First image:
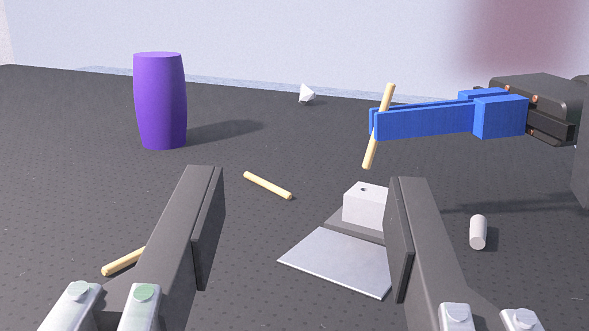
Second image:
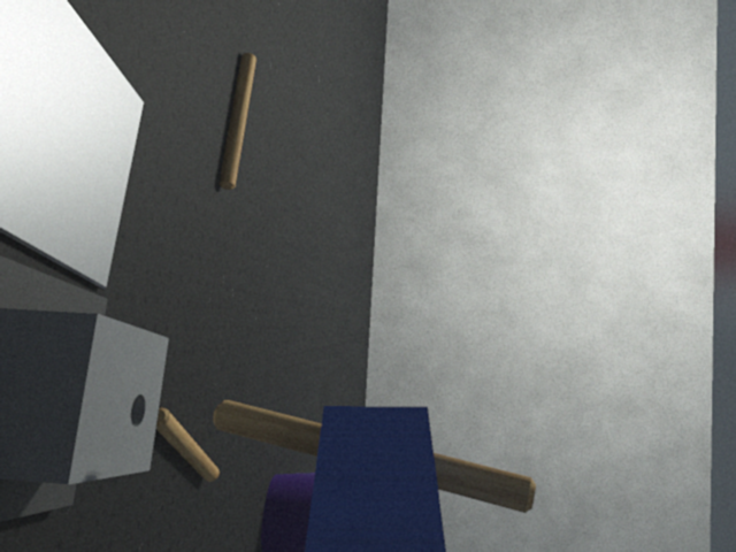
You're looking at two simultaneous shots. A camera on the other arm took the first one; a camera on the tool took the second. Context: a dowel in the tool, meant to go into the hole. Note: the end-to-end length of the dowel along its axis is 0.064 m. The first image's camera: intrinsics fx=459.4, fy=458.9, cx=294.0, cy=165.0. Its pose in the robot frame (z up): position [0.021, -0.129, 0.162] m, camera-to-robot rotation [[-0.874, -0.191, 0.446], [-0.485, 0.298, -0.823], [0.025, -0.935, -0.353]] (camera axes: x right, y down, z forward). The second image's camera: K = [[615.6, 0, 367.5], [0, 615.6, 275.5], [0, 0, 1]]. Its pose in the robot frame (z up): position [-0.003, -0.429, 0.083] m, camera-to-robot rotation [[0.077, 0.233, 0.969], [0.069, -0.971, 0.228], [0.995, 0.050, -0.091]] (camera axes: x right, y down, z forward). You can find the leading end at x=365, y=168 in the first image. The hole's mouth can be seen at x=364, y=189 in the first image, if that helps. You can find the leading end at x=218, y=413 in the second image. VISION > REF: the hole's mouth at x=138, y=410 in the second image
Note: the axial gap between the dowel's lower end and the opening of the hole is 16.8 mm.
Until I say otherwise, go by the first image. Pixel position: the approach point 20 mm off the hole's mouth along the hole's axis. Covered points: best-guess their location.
x=367, y=164
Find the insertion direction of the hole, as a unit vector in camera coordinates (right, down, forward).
[-0.02, 0.94, 0.35]
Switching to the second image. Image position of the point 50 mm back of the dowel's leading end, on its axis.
x=457, y=476
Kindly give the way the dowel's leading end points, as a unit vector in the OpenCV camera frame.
[-0.95, -0.17, 0.28]
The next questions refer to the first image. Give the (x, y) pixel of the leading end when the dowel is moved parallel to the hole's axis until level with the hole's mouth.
x=363, y=189
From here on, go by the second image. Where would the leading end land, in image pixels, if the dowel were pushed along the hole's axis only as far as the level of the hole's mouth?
x=140, y=408
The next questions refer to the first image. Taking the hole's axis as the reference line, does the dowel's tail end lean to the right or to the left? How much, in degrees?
right, 12°
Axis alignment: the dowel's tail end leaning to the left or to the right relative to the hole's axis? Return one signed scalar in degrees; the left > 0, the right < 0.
-12
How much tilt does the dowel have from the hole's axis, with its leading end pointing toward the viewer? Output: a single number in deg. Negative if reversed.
6
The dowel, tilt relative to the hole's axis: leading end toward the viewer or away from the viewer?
toward
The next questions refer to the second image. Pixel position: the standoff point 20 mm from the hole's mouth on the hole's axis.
x=232, y=417
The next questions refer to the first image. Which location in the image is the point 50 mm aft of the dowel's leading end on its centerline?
x=385, y=102
